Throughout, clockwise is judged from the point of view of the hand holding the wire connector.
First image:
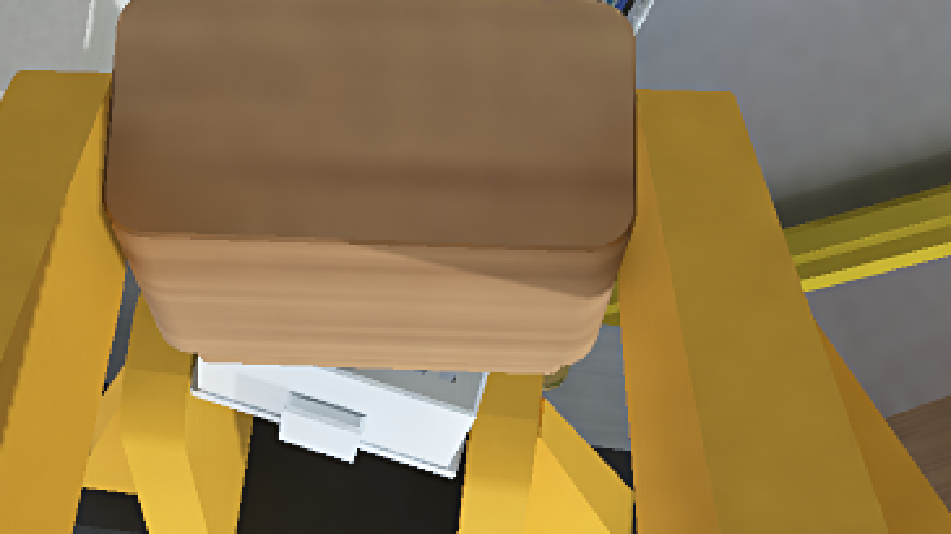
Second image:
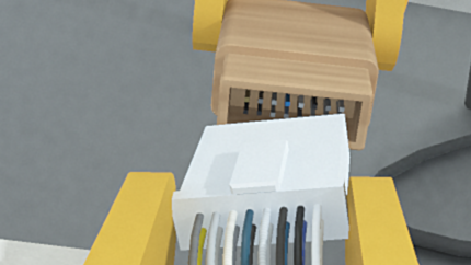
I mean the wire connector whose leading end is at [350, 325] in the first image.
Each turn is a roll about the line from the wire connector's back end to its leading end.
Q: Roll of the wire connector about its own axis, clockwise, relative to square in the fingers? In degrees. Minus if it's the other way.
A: -9.4
